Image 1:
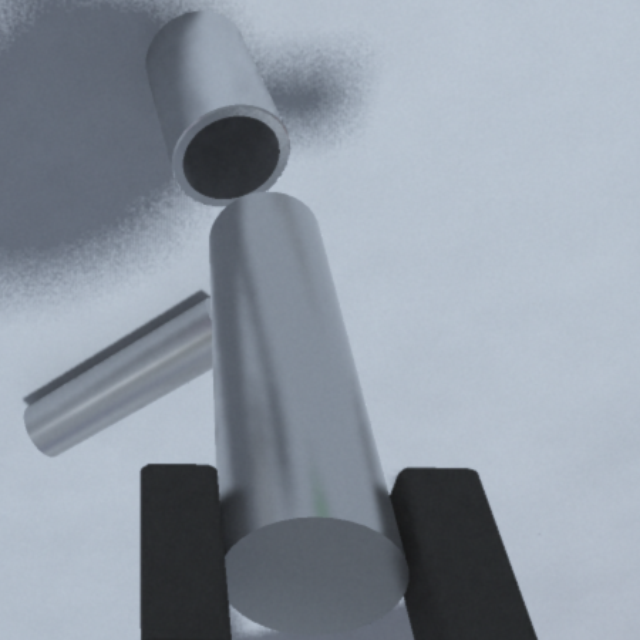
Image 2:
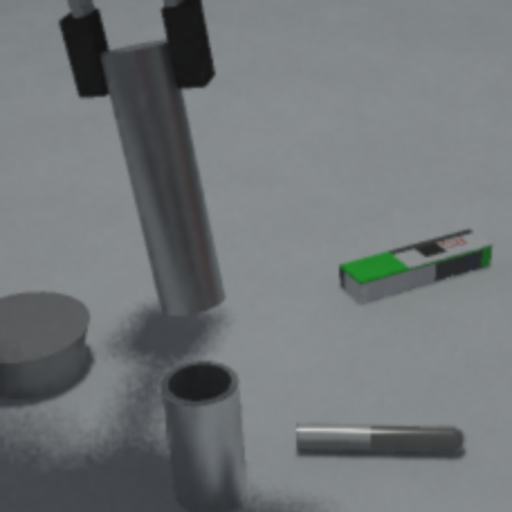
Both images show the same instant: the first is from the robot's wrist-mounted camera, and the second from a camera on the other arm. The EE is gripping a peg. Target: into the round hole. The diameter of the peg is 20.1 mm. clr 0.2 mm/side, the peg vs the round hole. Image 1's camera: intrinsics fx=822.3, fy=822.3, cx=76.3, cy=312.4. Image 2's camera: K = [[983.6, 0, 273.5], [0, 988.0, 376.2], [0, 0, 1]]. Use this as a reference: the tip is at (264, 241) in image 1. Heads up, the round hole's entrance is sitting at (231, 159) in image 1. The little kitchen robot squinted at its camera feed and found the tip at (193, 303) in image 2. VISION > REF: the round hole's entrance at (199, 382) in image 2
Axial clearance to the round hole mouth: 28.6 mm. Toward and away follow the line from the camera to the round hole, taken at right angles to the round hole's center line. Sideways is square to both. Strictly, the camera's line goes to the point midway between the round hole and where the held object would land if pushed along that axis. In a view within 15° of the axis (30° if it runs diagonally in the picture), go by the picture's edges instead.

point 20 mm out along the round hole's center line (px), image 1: (251, 216)
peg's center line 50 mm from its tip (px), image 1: (290, 426)
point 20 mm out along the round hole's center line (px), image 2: (194, 328)
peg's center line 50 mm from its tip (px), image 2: (156, 137)
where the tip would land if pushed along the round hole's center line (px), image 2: (201, 380)
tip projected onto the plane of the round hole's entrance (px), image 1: (233, 156)

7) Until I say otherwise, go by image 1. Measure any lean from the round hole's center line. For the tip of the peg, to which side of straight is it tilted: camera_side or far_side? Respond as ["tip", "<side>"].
["tip", "far_side"]

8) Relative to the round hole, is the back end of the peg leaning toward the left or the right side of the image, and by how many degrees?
Toward the left side, 6 degrees

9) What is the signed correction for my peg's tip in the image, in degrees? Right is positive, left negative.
-6°

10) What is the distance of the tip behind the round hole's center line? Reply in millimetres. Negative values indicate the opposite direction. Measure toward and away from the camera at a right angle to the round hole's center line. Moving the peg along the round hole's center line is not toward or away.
-0.6
